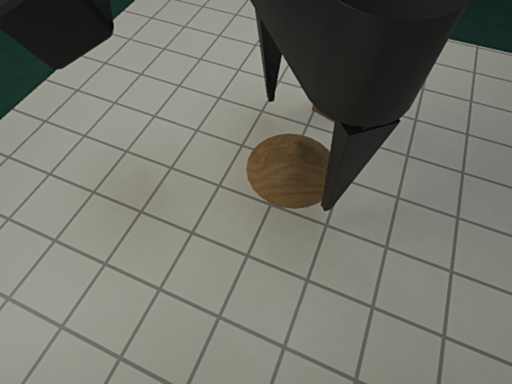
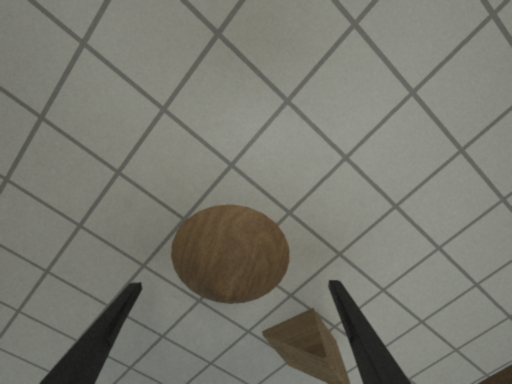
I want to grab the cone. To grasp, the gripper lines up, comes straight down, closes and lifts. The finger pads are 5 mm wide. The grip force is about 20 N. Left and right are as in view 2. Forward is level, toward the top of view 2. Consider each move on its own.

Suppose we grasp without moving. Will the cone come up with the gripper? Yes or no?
No

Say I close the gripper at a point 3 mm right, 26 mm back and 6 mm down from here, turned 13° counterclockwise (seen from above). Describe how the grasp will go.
The fingers miss it, and close on air.

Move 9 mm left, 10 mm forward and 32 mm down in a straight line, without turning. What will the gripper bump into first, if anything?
The table

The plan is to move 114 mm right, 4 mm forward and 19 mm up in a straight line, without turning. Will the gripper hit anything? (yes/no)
yes
